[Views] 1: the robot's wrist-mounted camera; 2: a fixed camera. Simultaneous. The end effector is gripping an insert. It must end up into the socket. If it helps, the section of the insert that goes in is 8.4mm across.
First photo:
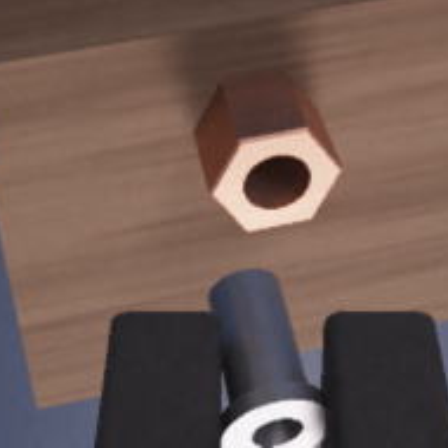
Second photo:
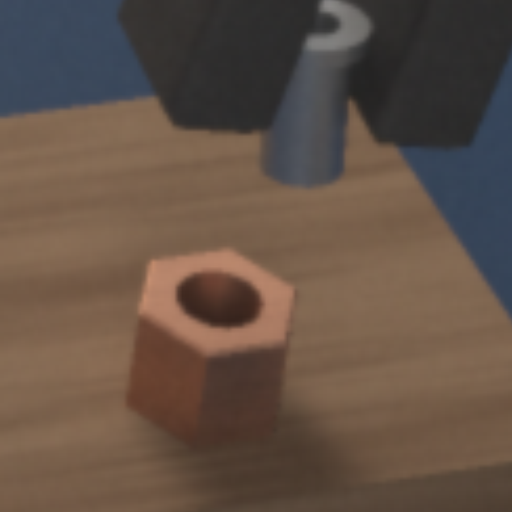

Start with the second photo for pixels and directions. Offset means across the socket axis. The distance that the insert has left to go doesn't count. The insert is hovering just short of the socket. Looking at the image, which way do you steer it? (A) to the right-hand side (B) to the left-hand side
B

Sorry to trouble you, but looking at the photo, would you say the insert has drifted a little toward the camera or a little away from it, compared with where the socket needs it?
away

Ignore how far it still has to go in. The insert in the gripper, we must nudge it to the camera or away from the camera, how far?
To the camera, 4.8 mm.

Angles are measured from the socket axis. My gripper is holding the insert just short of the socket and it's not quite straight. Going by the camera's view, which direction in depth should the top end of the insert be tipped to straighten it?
Toward the camera

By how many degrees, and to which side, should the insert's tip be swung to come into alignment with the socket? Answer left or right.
4 degrees, left

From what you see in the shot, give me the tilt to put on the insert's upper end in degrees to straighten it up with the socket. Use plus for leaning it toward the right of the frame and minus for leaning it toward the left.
4°

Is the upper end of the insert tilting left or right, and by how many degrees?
Left, 4 degrees
